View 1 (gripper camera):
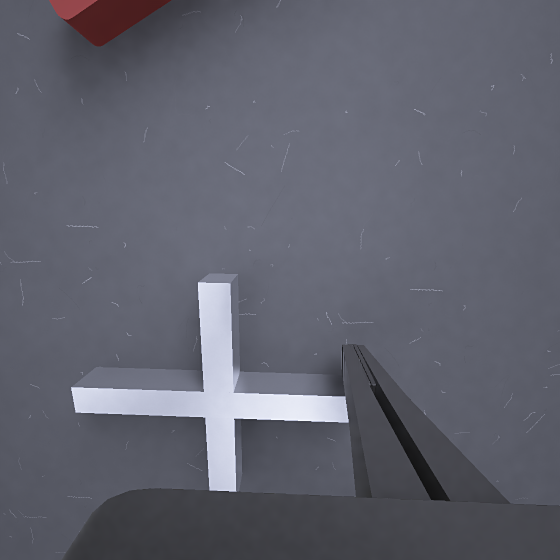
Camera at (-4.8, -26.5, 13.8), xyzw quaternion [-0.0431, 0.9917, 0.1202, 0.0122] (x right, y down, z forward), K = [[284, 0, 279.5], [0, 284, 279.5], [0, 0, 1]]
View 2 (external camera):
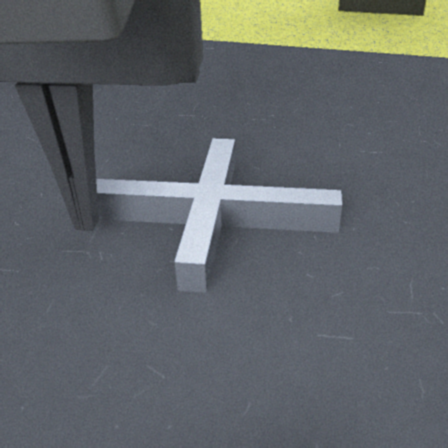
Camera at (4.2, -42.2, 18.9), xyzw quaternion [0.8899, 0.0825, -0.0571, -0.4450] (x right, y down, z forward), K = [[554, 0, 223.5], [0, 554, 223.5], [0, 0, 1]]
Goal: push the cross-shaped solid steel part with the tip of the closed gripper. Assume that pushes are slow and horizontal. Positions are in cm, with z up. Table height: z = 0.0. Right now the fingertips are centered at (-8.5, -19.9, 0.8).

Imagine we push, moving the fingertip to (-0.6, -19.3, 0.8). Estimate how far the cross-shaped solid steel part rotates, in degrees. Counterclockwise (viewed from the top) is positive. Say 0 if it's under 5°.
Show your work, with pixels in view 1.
The push goes from (351, 352) to (193, 349).
In view 1, it goes mostly left.
The center of mass is at (223, 393).
The push's line passes above the center of mass.
Pushing left, above the center of mass, turns it counterclockwise.
Answer: 21
